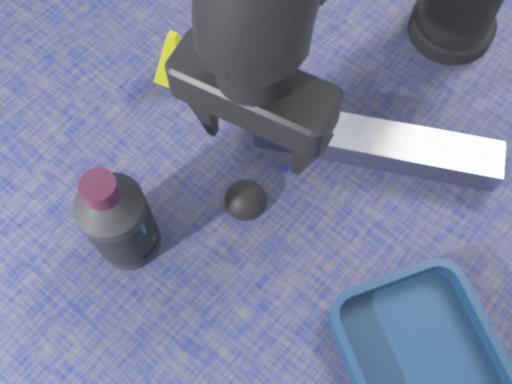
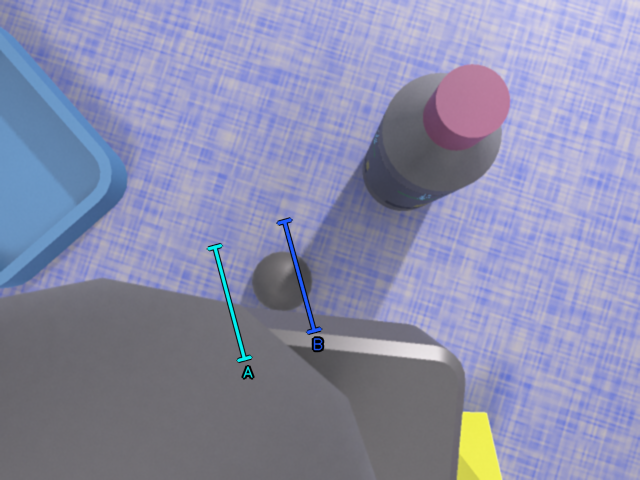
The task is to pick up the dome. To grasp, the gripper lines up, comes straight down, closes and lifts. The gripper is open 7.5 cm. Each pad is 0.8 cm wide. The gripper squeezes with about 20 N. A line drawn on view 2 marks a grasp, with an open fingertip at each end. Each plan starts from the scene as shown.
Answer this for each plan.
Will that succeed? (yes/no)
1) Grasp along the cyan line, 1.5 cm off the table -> no
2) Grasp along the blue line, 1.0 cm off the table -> no
